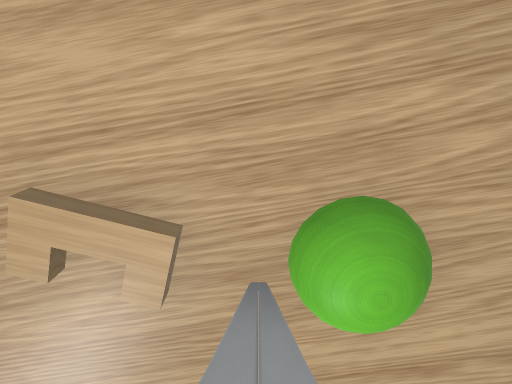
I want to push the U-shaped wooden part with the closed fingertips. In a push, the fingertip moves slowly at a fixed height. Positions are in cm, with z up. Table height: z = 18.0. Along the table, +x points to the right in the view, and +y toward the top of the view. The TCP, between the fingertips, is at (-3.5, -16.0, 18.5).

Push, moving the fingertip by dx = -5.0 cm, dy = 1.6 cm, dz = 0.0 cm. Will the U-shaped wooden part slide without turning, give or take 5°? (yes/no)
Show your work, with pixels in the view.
The push goes from (258, 285) to (156, 256).
In the view, it goes mostly left.
The center of mass is at (96, 243).
The push's line passes through the center of mass.
Pushing left, through the center of mass, slides it with almost no turn.
Answer: yes
